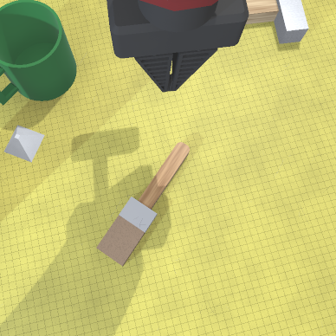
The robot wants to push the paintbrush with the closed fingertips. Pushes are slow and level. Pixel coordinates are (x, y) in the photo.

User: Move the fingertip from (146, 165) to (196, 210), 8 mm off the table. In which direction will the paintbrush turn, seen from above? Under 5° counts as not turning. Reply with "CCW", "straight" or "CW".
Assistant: CW
